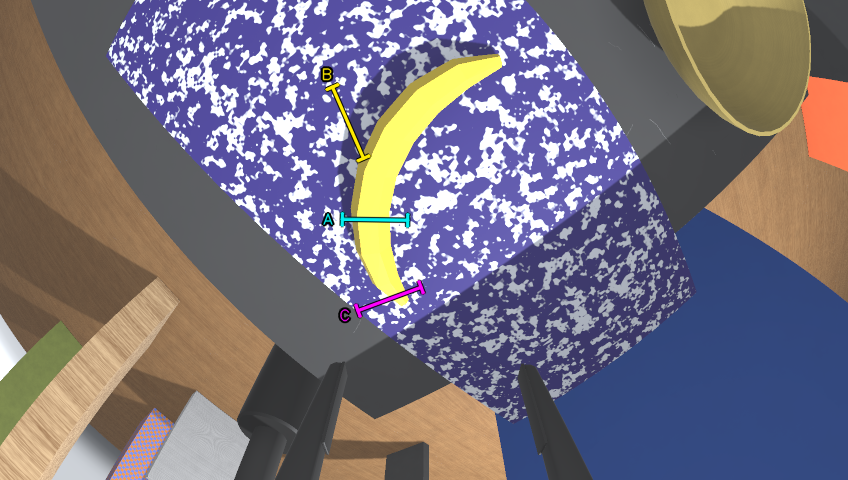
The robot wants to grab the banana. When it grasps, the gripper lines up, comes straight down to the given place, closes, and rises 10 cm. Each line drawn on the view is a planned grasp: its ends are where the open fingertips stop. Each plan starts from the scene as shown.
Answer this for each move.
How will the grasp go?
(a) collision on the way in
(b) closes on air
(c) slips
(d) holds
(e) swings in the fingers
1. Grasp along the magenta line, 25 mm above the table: b
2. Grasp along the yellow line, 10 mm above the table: a
